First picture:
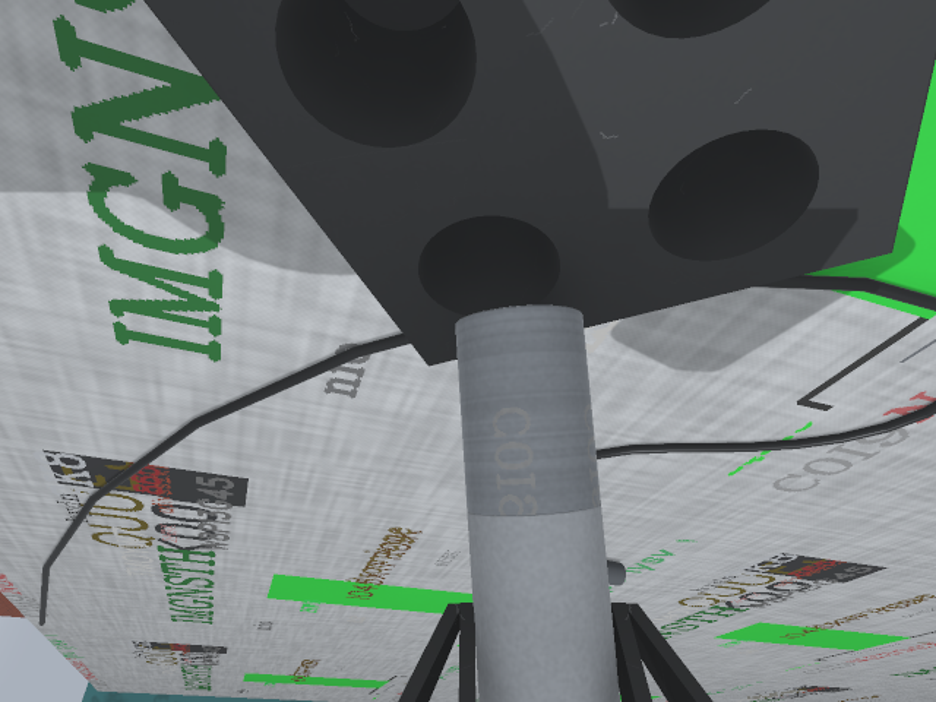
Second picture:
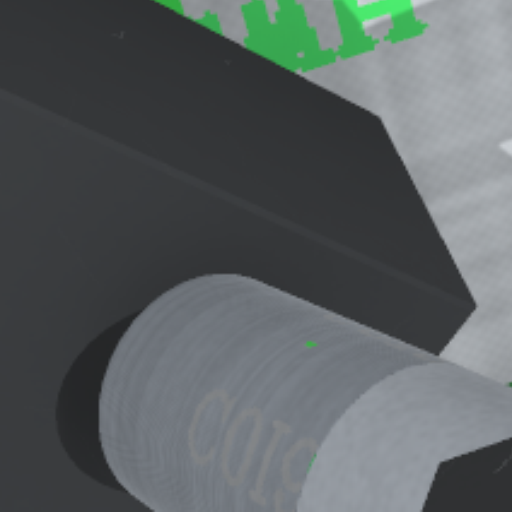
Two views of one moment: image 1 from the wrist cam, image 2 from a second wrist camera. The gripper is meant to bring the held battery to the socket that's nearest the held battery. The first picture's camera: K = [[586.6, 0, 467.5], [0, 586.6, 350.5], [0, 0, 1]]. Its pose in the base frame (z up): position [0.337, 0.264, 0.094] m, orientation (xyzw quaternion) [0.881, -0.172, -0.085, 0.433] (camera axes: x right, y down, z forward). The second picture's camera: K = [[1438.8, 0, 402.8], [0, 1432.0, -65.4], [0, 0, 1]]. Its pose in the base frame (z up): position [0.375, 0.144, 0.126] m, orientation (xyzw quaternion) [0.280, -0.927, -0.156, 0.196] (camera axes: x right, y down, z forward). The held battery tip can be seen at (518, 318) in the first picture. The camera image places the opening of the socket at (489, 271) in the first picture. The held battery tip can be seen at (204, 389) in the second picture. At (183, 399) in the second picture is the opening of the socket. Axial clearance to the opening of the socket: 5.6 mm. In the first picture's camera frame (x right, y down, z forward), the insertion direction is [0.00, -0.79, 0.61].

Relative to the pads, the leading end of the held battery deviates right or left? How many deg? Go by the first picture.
left, 3.7°
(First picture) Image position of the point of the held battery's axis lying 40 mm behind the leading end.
(541, 609)
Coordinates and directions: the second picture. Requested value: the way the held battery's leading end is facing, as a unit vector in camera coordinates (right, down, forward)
[-0.61, -0.03, 0.79]
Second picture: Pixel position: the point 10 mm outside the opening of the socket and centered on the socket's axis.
(202, 488)
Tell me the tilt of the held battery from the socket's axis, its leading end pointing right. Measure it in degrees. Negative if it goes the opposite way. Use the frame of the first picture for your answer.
-1.5
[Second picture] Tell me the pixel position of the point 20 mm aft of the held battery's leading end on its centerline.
(353, 474)
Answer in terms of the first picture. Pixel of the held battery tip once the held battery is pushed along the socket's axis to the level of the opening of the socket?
(516, 290)
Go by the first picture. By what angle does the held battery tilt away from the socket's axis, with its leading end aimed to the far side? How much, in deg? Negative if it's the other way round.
-29.0
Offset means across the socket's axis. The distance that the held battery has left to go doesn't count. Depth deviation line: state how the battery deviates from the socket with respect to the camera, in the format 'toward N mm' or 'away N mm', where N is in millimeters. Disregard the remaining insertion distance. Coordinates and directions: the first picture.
away 4 mm
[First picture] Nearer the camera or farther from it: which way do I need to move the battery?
Nearer the camera.
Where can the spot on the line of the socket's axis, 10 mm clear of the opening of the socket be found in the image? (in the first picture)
(490, 324)
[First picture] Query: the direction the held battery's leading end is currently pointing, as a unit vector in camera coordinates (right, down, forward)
[-0.07, -0.99, 0.15]
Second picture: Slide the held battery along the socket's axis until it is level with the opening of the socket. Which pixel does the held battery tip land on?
(193, 343)
